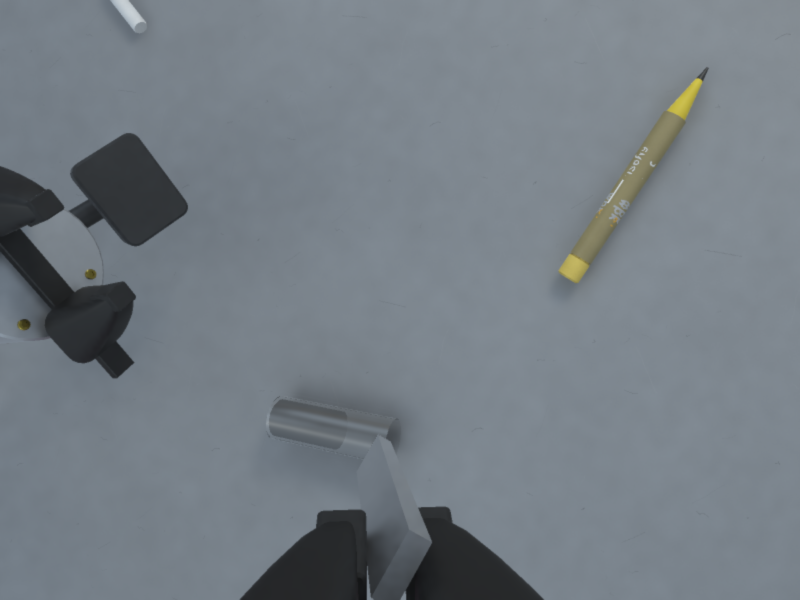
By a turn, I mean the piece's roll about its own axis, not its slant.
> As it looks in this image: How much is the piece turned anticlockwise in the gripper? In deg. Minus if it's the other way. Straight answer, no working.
-31
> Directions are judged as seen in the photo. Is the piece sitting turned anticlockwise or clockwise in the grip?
Clockwise
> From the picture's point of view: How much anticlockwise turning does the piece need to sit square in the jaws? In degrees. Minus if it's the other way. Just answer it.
31
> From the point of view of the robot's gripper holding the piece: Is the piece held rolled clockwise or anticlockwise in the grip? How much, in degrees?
Clockwise, 31°
